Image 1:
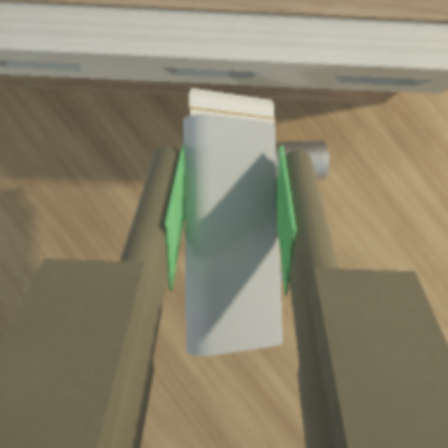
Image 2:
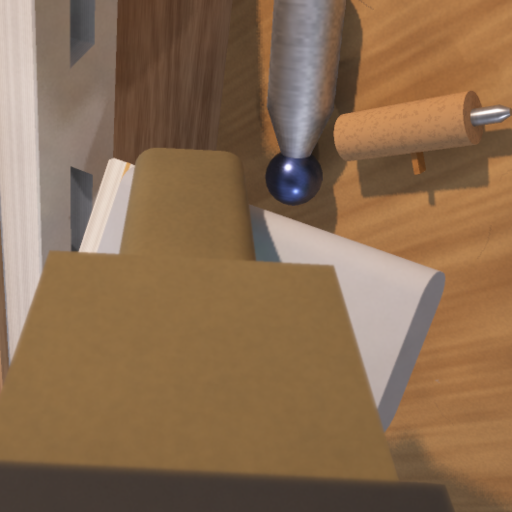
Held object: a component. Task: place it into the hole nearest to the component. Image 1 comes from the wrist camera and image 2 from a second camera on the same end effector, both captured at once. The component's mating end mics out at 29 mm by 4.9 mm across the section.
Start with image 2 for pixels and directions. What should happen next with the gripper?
Swing the component's back end 2° down in the image and 3° farther from the camera, pivoting on its tip. Turn it 27° counterclockwise, as seen from its back end. Move the component 0.0024 m down in the image and 0.0062 m farther from the camera. Then guide it straight in.
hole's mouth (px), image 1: (212, 73)
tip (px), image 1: (229, 97)
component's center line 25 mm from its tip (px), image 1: (231, 178)
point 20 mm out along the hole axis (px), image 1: (209, 136)
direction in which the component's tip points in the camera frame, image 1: [-0.02, -0.99, 0.13]
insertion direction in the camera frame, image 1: [0.04, -0.99, 0.11]
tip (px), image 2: (96, 221)
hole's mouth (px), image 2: (81, 226)
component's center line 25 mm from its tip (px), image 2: (182, 258)
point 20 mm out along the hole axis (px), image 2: (144, 257)
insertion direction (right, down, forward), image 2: [-0.76, -0.38, 0.53]
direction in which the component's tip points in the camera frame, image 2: [-0.76, -0.33, 0.57]
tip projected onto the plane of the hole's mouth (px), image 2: (70, 208)
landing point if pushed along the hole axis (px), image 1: (230, 70)

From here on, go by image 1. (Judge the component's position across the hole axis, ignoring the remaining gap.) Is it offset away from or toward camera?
Toward

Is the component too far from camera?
No

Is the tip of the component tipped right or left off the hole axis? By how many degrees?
3° left

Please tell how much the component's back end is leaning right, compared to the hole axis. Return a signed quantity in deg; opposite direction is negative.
3
